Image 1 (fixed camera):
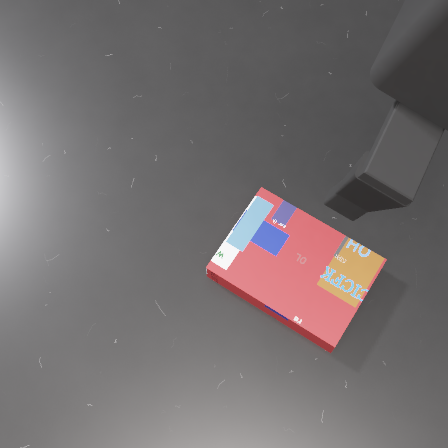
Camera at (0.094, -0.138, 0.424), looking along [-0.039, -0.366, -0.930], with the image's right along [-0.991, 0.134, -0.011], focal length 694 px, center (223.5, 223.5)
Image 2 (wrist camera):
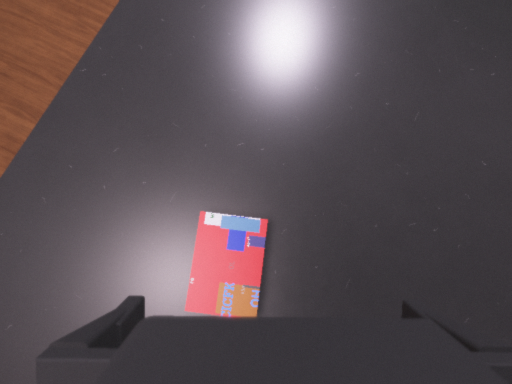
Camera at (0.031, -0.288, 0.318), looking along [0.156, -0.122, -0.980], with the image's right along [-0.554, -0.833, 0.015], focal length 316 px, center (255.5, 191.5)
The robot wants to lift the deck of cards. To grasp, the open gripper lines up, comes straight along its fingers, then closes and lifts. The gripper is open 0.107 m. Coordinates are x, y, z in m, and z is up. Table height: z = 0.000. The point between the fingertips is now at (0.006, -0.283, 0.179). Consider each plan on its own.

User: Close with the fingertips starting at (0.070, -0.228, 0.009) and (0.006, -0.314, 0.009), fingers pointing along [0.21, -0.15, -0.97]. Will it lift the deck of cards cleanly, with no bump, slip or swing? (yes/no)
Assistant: yes

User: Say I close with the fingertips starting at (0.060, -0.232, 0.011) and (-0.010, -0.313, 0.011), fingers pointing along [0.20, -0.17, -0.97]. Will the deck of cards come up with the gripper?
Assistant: Yes.

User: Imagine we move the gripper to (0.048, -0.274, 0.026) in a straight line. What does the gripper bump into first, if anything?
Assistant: Nothing

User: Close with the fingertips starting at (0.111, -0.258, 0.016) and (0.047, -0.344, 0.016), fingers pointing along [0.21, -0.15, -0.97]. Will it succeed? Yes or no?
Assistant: No

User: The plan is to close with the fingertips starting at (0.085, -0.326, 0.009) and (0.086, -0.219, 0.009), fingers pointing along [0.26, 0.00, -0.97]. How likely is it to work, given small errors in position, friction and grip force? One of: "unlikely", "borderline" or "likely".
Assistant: unlikely

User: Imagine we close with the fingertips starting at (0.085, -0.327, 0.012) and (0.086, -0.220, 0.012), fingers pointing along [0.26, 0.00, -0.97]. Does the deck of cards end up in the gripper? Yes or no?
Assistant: No

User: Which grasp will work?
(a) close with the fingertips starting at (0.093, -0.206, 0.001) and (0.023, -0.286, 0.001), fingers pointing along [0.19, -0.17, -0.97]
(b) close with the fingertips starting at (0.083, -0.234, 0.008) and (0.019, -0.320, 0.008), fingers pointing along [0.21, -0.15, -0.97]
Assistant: (b)

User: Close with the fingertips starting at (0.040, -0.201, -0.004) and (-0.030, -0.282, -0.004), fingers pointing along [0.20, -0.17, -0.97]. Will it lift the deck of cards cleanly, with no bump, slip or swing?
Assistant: No

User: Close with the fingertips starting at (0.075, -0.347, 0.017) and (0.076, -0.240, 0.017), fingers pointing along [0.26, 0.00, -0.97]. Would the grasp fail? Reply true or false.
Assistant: true
